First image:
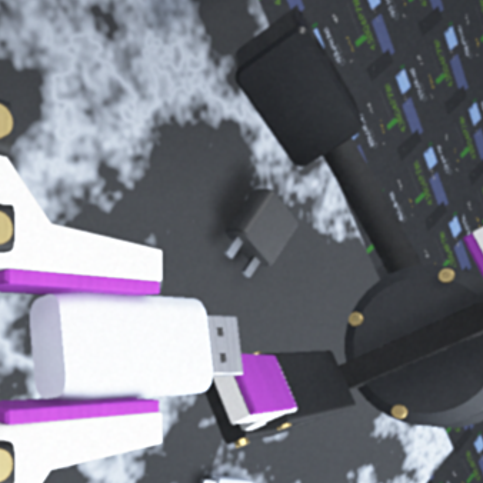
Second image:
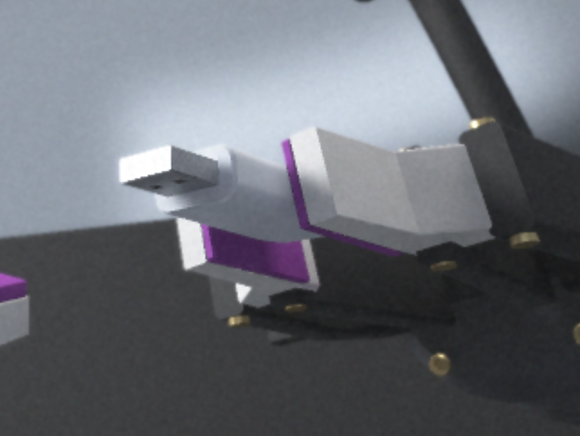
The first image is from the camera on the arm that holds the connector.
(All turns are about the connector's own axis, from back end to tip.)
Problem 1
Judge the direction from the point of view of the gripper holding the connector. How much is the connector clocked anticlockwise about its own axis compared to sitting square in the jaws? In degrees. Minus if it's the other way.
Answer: 9
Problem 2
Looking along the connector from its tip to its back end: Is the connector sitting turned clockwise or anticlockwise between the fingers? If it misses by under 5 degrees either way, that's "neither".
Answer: Clockwise
